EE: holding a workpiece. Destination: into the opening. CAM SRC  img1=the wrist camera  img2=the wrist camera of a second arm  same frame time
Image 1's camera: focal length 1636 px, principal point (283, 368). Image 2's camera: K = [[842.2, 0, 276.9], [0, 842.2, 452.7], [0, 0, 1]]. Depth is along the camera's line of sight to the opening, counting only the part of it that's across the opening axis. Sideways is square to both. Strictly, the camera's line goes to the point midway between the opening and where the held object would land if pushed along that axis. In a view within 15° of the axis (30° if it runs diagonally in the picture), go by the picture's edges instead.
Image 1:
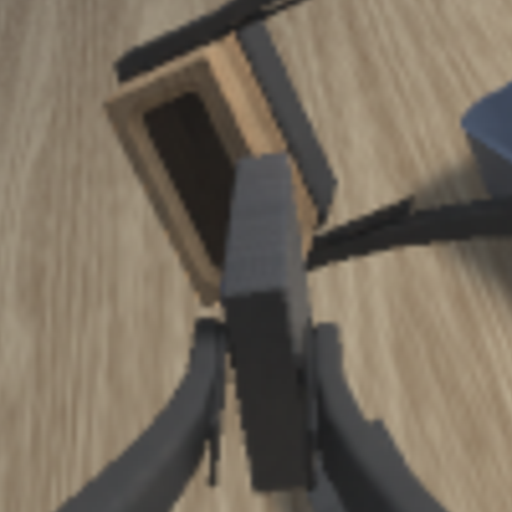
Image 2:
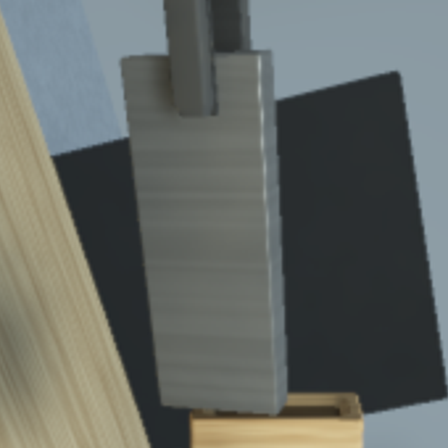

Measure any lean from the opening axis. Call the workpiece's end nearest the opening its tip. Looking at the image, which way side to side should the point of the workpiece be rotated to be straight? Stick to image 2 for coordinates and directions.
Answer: Left

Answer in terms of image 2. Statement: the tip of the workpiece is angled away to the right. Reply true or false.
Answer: true
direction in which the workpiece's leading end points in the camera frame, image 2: [0.05, 0.89, 0.46]

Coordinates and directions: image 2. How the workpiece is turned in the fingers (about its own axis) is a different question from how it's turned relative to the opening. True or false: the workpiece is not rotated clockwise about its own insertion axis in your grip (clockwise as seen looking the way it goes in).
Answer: True

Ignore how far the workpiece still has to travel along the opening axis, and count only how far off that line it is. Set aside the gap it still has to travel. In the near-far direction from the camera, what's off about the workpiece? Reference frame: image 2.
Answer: It's too near the camera.

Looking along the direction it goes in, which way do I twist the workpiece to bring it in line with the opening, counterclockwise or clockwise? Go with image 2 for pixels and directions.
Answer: Twist it 17° counterclockwise.
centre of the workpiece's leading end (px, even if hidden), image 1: (274, 235)
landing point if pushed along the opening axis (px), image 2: (224, 416)

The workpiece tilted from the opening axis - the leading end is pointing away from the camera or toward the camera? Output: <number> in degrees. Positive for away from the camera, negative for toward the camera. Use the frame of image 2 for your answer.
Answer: 4
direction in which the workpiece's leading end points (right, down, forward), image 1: [0.00, -0.35, 0.94]
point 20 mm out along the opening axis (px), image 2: (277, 312)
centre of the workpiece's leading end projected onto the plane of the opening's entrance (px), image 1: (276, 230)
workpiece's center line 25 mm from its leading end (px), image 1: (273, 286)
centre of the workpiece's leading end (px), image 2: (224, 403)
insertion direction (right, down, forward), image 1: [0.10, -0.34, 0.94]
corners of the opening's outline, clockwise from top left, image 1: (136, 116), (194, 90), (272, 252), (214, 277)
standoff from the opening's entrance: 0.27 cm
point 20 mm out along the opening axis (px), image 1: (184, 218)
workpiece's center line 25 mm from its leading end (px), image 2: (214, 283)
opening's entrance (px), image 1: (204, 185)
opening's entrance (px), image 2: (276, 405)
